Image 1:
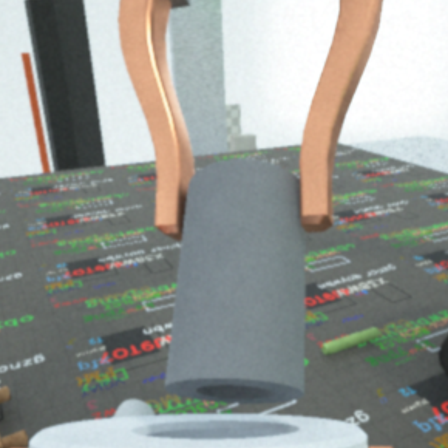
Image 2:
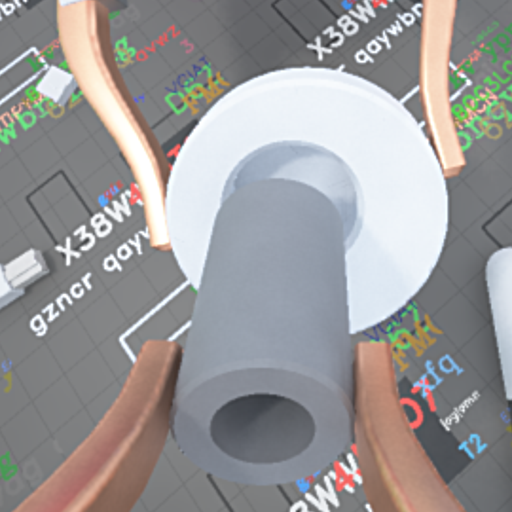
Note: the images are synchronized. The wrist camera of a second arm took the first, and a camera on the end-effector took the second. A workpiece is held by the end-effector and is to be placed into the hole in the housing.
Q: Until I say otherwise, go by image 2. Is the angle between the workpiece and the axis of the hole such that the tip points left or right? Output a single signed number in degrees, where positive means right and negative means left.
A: -3
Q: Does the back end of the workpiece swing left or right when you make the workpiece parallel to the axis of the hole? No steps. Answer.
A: Left
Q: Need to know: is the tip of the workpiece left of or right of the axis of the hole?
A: Left
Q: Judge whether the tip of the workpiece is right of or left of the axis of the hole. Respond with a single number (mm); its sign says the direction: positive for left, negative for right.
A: 2.9
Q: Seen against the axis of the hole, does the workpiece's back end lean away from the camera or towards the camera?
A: Away
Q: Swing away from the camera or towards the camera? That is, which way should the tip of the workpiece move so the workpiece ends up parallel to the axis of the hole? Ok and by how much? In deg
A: Away, 12°
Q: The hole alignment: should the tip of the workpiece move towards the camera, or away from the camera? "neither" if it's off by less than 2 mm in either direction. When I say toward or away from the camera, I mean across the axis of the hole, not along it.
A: Towards
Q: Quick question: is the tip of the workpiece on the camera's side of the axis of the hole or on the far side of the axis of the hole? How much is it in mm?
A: Far side, 4.0 mm
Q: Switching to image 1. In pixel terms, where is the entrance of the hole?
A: (217, 428)
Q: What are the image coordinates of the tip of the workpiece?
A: (235, 392)
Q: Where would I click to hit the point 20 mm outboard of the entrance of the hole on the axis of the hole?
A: (218, 348)
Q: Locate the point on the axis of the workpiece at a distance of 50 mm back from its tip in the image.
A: (245, 224)
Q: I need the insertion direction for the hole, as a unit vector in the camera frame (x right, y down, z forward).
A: [0.00, 0.98, -0.20]
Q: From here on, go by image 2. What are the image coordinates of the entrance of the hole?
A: (292, 209)
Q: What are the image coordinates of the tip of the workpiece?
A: (278, 233)
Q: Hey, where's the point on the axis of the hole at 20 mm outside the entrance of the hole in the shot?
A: (288, 239)
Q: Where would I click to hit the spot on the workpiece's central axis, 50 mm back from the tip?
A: (266, 379)
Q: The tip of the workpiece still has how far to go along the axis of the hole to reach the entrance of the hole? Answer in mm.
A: 8.8 mm
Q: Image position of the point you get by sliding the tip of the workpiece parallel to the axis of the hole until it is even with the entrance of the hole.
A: (281, 220)
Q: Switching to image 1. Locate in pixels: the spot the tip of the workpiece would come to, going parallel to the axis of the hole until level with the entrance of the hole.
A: (234, 427)
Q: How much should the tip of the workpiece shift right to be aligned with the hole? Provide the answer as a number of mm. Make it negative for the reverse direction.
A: -4.4
